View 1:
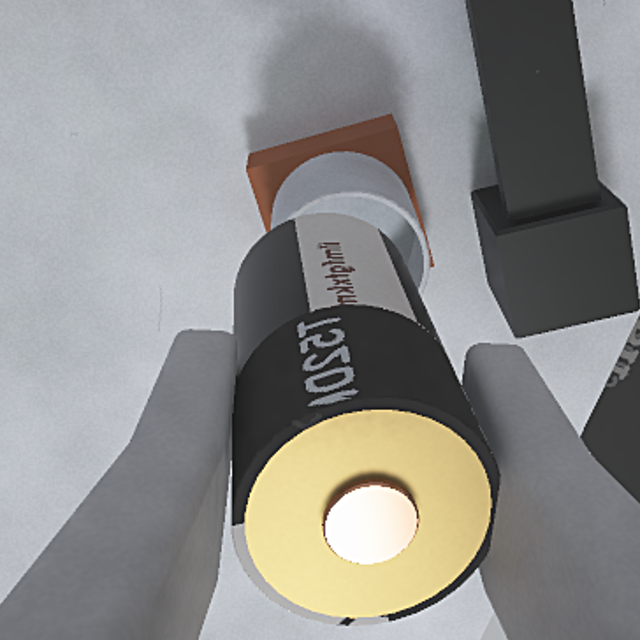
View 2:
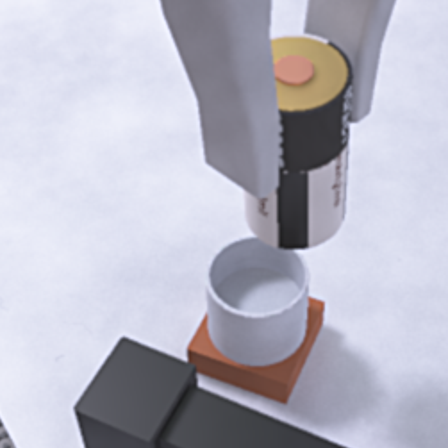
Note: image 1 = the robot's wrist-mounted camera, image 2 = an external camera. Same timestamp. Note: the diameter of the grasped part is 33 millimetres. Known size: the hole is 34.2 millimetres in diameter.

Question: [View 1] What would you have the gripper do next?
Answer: Swing the grasped part's tail end 4 deg to the left, pivoting on its tip. Move the grasped part 6 mm to the right and 10 mm away from the viewer. Then slide it straight in.
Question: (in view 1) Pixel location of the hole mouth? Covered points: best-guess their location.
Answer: (349, 267)
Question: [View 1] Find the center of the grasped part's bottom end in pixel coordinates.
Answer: (322, 294)
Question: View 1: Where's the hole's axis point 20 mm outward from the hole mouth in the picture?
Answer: (355, 306)
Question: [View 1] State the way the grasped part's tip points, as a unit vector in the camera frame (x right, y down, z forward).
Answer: [-0.12, -0.30, 0.95]
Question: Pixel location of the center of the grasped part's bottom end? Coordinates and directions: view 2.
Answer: (294, 210)
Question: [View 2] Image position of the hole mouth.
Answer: (257, 274)
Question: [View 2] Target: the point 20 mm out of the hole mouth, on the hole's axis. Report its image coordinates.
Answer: (257, 237)
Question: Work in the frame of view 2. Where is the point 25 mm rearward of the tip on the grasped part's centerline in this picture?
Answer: (294, 159)
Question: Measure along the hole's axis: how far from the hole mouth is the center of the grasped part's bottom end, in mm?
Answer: 34 mm
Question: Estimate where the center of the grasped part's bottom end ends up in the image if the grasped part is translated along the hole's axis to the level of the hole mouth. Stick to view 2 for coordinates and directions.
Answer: (291, 275)
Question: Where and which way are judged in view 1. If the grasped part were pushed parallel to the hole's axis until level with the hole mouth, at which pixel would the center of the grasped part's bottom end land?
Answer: (318, 228)
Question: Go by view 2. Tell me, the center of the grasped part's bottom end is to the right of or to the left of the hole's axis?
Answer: right
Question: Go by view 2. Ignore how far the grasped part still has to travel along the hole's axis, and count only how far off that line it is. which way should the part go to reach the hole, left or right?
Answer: left
